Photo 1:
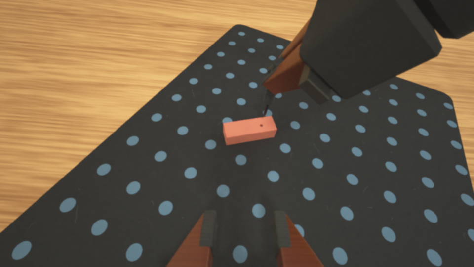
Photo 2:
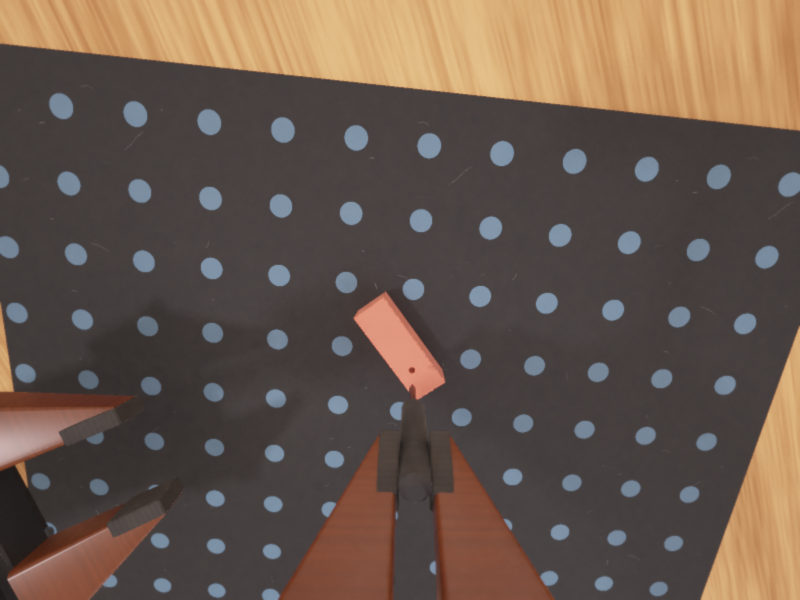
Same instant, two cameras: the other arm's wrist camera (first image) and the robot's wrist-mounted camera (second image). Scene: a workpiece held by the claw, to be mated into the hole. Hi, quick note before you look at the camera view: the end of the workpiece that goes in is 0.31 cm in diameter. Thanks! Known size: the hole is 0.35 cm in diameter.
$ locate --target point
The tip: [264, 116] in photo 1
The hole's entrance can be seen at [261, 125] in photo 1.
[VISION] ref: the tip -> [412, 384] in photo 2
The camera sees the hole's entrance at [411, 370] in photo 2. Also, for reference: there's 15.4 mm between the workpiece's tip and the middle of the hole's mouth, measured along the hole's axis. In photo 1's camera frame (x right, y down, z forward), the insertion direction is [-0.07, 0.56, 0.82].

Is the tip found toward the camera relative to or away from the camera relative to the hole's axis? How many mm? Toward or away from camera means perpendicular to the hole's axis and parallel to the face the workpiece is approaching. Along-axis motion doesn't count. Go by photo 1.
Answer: 0.0 mm
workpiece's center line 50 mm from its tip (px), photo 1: [275, 77]
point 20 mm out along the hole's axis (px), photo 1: [264, 113]
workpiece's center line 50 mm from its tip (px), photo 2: [414, 455]
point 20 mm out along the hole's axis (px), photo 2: [412, 388]
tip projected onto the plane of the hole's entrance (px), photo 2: [411, 370]
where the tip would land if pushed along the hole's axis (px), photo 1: [261, 125]
